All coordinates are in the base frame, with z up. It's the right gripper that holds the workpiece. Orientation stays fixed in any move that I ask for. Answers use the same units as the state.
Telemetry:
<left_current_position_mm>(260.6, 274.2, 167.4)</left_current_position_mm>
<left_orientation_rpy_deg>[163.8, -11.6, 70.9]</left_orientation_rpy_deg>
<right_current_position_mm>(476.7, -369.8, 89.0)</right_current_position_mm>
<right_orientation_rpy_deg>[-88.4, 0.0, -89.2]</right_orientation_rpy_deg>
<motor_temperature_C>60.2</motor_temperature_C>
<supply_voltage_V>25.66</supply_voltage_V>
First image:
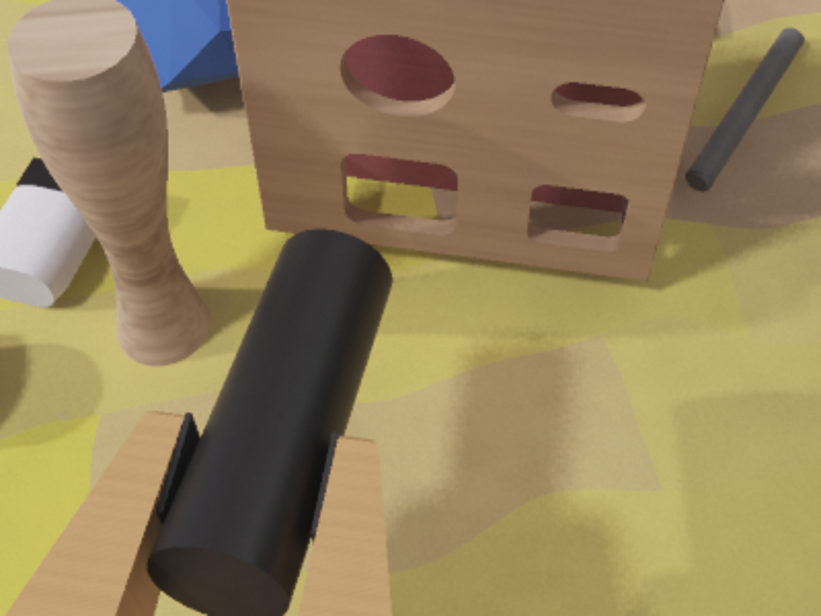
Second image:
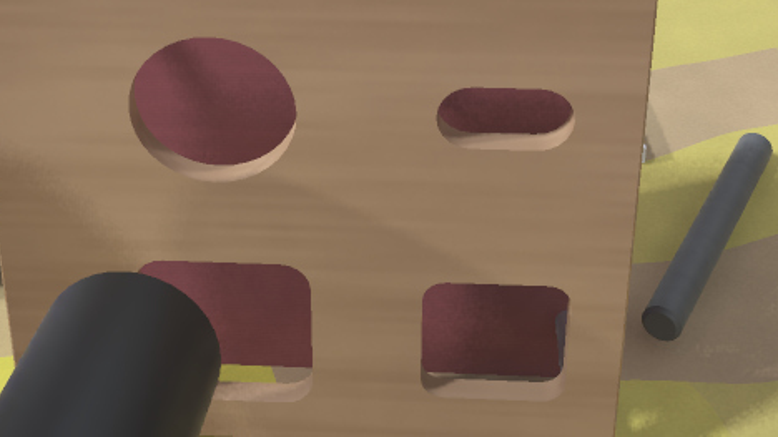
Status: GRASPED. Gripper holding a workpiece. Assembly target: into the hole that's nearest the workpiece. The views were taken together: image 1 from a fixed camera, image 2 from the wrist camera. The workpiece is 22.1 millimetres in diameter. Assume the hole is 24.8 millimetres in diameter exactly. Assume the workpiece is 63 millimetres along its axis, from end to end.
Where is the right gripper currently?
(476.7, -369.8, 89.0)
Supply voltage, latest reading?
25.66 V
